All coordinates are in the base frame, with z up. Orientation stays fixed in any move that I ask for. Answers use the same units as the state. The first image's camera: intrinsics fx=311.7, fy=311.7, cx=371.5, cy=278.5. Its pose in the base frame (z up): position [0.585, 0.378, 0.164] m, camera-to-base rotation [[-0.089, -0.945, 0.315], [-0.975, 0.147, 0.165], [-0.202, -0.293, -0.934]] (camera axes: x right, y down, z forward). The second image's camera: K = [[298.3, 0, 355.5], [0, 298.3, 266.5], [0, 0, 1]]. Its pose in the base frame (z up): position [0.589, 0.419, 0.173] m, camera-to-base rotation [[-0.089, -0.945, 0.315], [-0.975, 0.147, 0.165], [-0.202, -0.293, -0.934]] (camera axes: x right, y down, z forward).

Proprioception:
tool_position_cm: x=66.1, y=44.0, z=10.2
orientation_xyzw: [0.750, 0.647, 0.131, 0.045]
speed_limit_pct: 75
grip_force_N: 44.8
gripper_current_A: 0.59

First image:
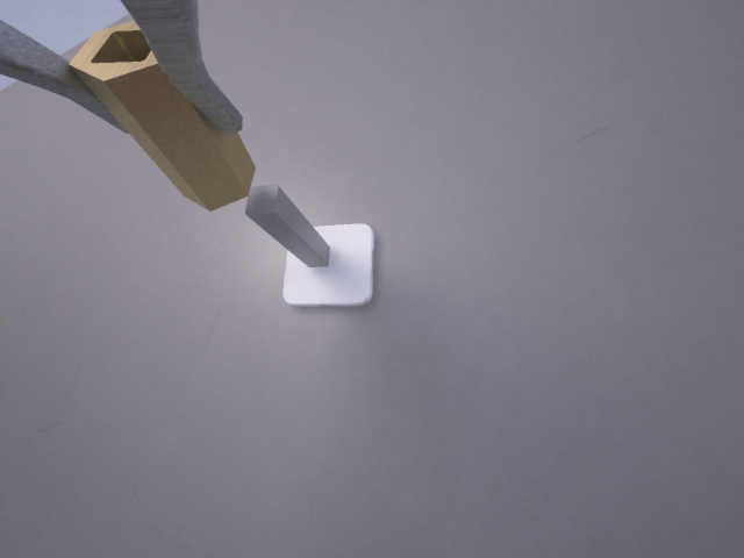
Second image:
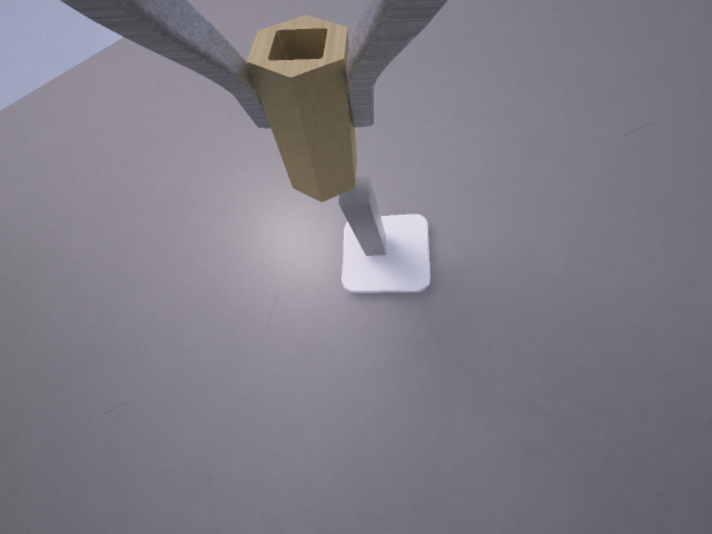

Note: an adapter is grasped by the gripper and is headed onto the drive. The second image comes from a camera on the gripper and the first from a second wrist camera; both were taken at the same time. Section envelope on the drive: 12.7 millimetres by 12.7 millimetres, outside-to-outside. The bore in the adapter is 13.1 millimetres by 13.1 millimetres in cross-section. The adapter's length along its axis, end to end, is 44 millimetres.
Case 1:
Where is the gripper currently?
x=66.1, y=44.0, z=10.2
